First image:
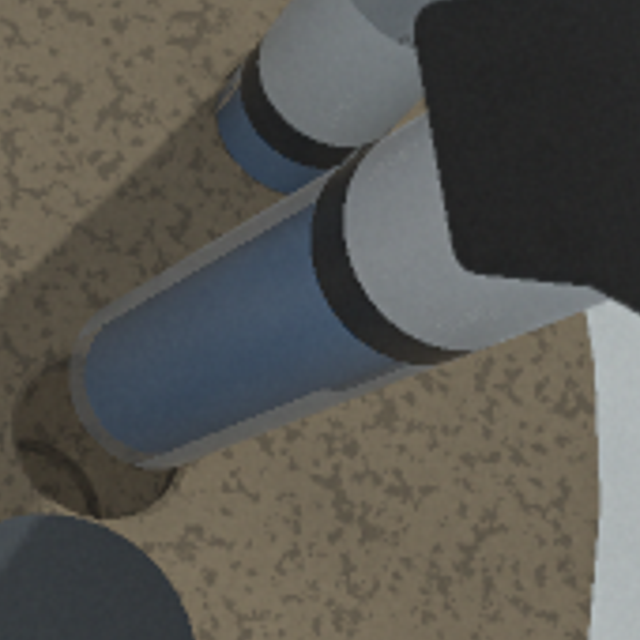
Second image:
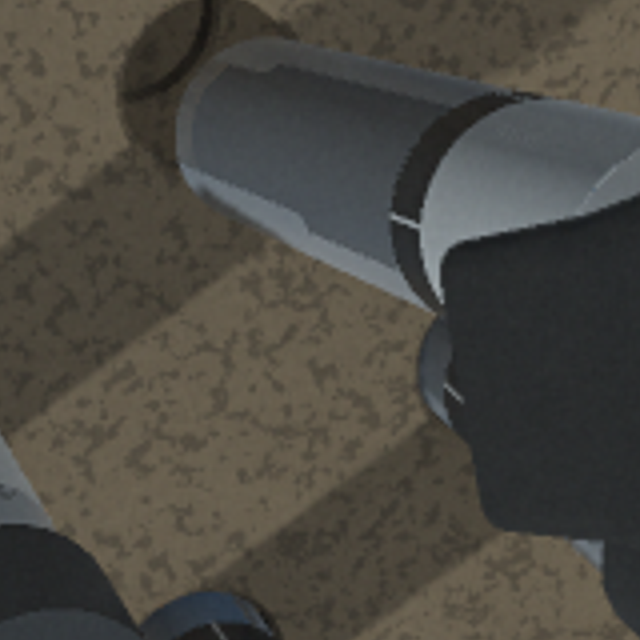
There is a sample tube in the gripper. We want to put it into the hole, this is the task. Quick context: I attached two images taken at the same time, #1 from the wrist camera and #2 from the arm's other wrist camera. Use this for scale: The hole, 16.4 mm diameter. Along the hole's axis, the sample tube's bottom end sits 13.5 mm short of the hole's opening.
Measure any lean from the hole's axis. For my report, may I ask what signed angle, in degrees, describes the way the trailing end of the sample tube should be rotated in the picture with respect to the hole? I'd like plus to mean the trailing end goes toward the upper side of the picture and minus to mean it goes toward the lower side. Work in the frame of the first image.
+9°
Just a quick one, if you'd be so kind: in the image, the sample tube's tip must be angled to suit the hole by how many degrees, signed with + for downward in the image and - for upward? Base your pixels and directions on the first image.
+9°
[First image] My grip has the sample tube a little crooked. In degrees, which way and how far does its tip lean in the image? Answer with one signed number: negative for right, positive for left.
3°
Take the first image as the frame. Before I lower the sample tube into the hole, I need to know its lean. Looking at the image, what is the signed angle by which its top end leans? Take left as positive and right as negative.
-3°
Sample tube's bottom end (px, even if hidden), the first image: (147, 383)
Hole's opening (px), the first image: (101, 433)
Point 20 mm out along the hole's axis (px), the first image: (172, 358)
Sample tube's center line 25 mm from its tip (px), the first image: (265, 325)
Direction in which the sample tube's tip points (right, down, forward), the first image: [-0.30, 0.25, 0.92]
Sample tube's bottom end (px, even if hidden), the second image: (260, 130)
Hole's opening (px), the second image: (211, 87)
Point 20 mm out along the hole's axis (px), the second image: (286, 150)
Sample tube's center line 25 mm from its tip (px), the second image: (367, 166)
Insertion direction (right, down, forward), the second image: [-0.22, -0.41, 0.89]
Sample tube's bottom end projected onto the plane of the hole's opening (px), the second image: (211, 88)
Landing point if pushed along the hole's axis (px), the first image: (101, 432)
